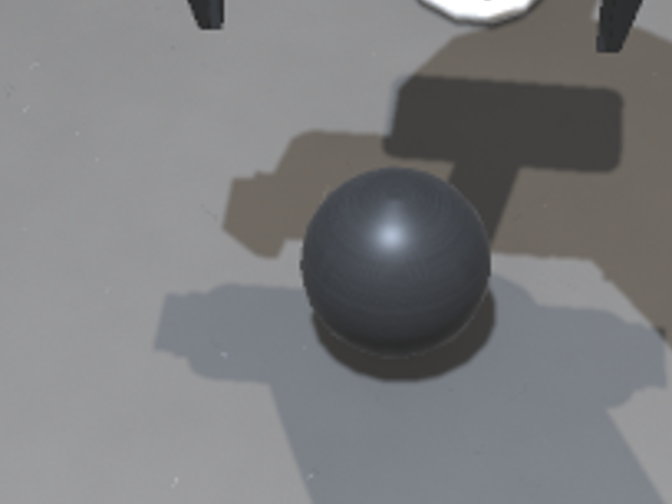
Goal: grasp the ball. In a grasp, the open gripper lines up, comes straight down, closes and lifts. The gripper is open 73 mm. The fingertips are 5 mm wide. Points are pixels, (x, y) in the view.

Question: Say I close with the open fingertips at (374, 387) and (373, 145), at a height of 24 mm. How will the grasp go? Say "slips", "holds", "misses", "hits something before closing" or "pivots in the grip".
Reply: holds
